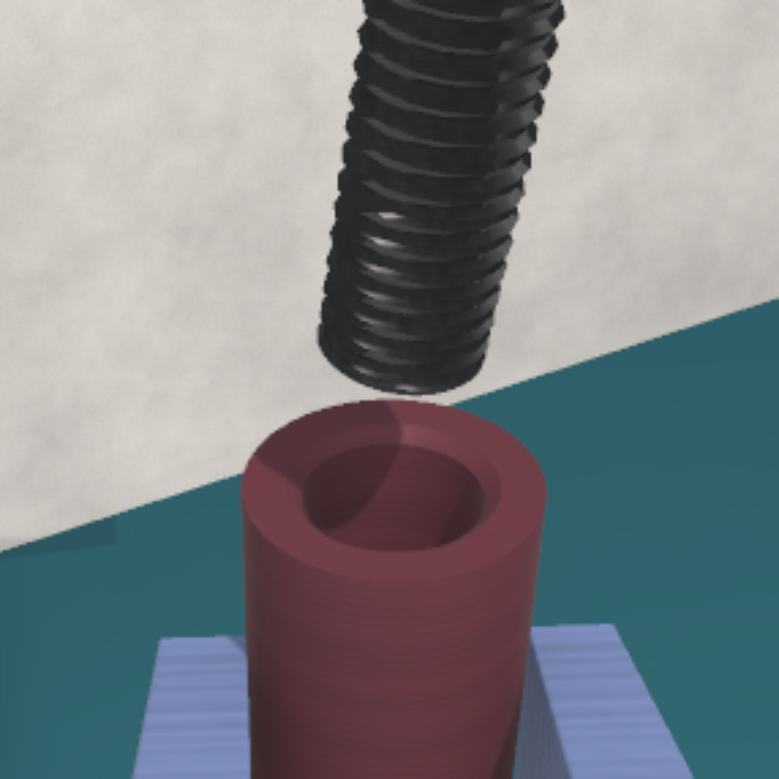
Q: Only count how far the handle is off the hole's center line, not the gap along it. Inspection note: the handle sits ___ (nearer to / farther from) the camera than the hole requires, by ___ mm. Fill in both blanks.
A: Nearer to, 1.6 mm

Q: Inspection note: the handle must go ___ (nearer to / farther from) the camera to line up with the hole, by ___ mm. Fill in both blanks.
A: Farther from, 1.6 mm

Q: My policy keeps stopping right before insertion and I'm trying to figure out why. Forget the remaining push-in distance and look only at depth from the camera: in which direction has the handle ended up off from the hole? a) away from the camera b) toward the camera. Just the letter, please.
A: b

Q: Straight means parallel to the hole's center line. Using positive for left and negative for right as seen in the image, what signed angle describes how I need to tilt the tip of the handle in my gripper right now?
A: -7°

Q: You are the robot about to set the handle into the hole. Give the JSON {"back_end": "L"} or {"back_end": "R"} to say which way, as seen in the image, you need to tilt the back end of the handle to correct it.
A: {"back_end": "L"}

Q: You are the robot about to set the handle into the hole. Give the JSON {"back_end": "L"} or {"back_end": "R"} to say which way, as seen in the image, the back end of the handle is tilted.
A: {"back_end": "R"}
